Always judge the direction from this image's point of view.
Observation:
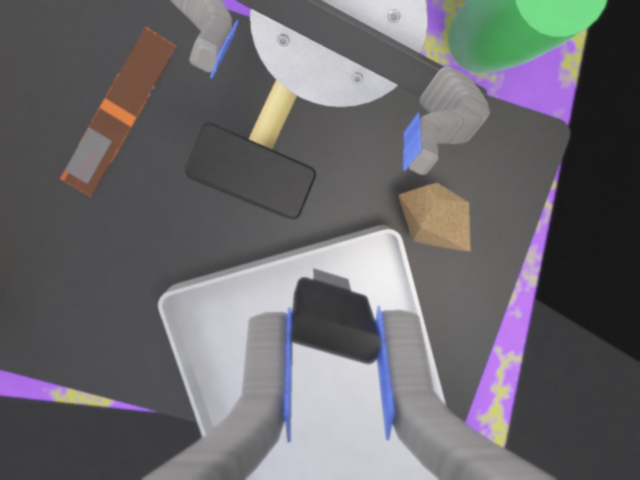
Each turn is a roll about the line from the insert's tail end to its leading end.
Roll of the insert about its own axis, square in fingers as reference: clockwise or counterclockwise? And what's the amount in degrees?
18° clockwise
